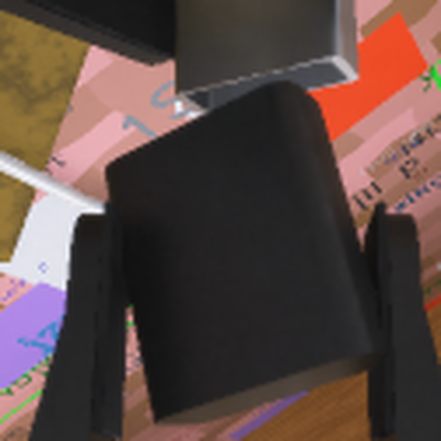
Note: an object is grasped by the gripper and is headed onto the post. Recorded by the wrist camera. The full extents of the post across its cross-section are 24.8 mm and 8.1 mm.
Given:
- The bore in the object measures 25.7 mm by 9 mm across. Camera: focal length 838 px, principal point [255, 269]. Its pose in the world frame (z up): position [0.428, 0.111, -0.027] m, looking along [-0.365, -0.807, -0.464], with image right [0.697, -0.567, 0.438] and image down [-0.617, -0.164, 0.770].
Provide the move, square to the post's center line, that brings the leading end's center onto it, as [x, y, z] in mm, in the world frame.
[4.9, -5.0, 2.9]
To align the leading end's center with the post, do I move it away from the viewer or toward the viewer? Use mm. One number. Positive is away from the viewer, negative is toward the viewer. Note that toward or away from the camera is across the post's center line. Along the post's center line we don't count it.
1
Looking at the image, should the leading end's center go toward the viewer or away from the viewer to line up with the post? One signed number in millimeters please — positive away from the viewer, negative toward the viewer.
1
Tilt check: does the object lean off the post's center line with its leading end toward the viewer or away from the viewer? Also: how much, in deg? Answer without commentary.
away, 6°
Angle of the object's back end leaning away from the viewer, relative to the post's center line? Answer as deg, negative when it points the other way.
-6
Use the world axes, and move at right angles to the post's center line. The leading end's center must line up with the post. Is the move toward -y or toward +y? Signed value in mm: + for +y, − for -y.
-5
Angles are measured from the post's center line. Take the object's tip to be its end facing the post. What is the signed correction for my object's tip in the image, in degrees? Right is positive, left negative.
12°
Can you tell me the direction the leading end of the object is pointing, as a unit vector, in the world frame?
[0.30, 0.04, -0.95]
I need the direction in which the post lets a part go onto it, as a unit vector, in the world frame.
[0.51, 0.00, -0.86]
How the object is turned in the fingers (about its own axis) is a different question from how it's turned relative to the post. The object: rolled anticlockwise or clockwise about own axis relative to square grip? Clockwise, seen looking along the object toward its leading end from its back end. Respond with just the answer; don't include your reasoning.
anticlockwise
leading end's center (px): [210, 138]
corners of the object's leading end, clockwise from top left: [92, 168], [284, 72], [328, 108], [149, 192]
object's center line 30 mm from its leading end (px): [262, 354]
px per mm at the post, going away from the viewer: 3.1
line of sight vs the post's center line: 65°
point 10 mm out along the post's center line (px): [266, 157]
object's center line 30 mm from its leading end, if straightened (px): [212, 364]
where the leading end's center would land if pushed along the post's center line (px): [209, 85]
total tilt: 13°
